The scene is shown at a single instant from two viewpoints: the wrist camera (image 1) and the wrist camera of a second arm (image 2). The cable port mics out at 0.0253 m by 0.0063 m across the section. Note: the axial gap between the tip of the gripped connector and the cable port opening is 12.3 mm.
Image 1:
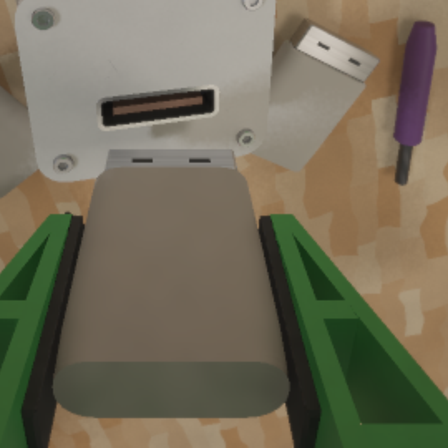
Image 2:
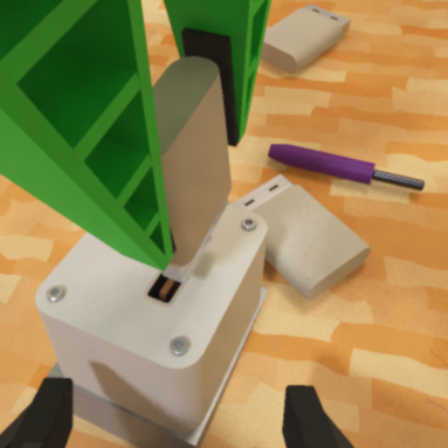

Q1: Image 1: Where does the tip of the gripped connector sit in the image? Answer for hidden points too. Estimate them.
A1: (171, 160)

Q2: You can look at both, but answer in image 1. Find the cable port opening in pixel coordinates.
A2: (159, 107)

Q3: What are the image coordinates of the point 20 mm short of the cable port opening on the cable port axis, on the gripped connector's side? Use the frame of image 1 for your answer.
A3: (178, 165)

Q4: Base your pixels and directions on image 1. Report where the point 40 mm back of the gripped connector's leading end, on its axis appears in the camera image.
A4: (171, 367)

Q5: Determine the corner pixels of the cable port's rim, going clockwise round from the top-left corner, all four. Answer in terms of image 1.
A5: (100, 102), (215, 88), (214, 112), (102, 127)

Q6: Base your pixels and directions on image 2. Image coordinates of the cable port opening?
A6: (180, 263)

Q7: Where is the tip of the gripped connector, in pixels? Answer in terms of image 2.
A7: (196, 237)

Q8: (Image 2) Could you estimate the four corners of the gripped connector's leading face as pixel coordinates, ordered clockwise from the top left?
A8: (208, 195), (229, 202), (184, 284), (161, 275)

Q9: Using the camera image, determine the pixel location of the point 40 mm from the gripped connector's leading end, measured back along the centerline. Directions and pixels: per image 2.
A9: (170, 116)

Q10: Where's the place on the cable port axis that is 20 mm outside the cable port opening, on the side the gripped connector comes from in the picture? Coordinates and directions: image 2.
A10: (177, 208)

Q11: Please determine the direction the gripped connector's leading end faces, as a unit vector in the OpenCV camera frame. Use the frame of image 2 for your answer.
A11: [0.11, 0.60, 0.79]

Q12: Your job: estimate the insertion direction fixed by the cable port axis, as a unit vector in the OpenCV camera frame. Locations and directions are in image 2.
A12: [0.01, 0.73, 0.68]

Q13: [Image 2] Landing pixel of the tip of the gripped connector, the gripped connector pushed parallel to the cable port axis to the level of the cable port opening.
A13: (197, 269)

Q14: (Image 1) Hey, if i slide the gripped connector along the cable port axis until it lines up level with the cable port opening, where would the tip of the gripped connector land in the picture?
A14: (160, 126)

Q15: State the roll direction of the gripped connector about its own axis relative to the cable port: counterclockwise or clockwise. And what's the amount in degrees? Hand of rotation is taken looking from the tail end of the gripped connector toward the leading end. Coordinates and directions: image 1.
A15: Clockwise, 1.4 deg

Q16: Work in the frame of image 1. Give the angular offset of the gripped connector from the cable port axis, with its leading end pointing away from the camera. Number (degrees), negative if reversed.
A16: 3.6

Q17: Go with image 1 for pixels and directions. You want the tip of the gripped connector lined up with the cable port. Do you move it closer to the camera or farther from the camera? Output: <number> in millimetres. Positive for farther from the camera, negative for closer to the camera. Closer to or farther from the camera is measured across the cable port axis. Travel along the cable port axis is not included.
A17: -4.8

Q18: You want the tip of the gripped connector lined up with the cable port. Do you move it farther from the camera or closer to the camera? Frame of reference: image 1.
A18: Closer

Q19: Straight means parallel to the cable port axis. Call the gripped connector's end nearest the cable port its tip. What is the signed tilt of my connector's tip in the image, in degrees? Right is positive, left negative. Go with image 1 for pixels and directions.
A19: 10.9°

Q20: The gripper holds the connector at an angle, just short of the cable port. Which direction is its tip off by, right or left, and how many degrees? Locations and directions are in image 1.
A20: Right, 10.9 degrees

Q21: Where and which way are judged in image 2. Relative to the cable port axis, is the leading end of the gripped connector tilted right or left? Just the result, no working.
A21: Right

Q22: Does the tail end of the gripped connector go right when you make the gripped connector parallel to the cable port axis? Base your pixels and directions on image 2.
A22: Yes
